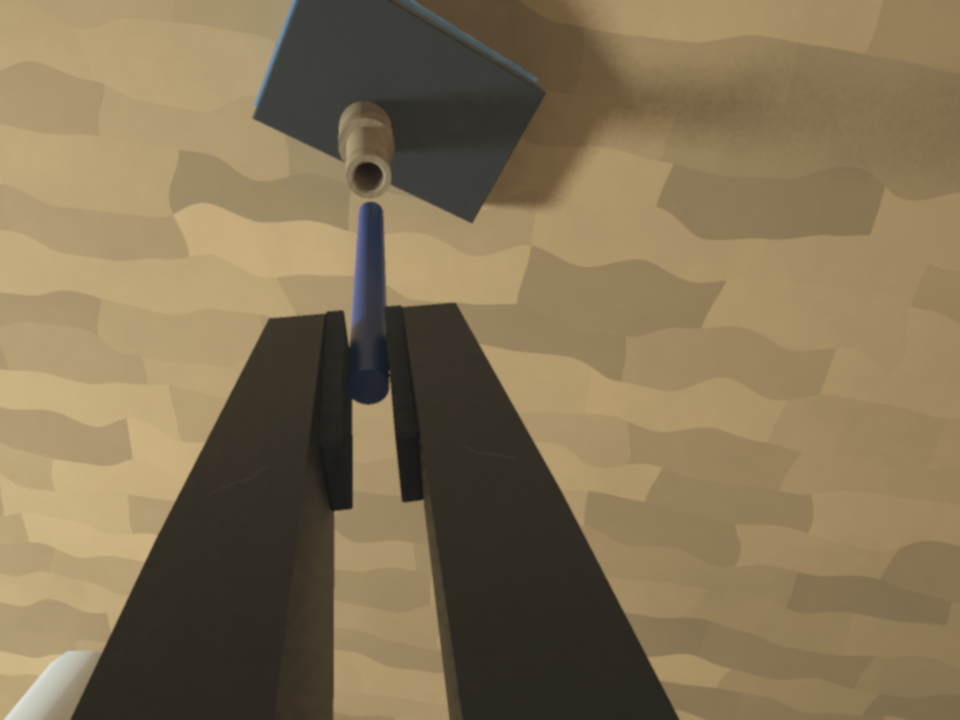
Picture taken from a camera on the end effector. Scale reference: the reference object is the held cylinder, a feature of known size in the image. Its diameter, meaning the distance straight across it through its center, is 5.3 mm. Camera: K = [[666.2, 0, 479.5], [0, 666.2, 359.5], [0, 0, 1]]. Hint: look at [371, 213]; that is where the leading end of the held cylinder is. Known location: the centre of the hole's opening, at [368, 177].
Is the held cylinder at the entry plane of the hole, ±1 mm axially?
No
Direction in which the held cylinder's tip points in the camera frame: [-0.13, -0.51, 0.85]
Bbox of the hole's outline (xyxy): [353, 162, 383, 191]

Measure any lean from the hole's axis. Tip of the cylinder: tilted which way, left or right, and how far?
2° to the right
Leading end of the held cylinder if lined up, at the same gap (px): [369, 192]

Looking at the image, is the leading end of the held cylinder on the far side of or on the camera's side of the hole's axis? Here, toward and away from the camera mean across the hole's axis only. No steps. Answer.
Far side

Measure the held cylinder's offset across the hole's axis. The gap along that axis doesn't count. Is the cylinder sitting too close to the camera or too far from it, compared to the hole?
Too far
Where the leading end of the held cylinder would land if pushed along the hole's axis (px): [369, 197]
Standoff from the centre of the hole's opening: 10.1 mm
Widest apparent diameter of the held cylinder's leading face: 25 px
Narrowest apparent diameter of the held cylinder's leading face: 24 px

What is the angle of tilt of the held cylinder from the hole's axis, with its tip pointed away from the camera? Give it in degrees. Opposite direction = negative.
+3

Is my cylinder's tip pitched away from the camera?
Yes.
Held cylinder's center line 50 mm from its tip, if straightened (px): [379, 334]
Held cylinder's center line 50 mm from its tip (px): [369, 319]
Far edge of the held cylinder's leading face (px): [371, 225]
